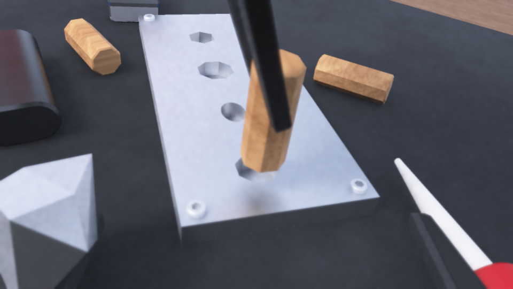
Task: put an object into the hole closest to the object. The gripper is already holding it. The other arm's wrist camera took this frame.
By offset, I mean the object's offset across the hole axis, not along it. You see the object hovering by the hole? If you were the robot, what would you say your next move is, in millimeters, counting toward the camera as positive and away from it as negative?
-7.1 mm
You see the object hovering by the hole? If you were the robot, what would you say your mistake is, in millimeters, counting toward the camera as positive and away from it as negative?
+7.1 mm
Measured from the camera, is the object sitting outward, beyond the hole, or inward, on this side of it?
Inward
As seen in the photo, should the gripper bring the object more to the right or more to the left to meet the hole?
It should bring it more to the left.
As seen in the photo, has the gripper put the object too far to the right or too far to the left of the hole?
It has put it too far to the right.
